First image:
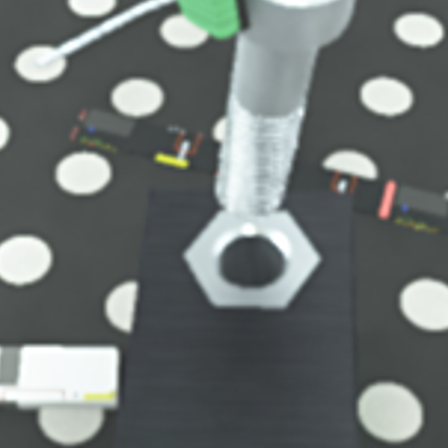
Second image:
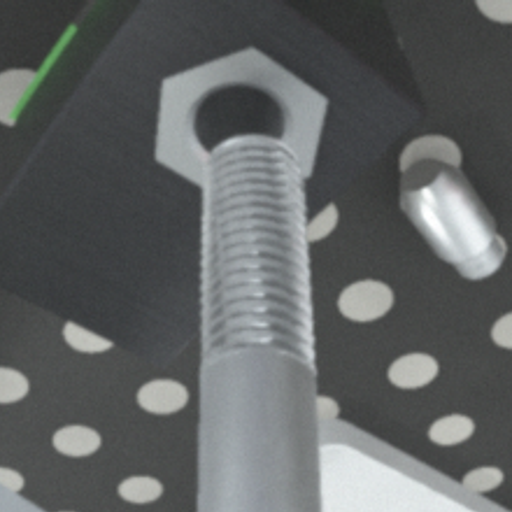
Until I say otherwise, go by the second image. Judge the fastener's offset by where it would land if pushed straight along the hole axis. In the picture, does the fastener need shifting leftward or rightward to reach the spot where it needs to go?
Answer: It needs shifting leftward.
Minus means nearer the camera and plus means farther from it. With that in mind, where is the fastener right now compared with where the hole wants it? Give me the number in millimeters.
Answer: -2.8 mm
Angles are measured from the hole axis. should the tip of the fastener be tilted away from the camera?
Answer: yes
